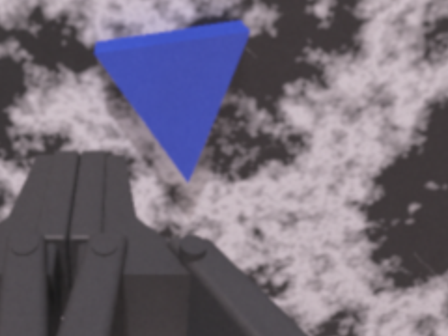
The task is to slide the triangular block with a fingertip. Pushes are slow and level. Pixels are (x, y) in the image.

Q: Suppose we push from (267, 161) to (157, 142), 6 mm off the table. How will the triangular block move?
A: It slides, and turns clockwise by about 40° (seen from above).
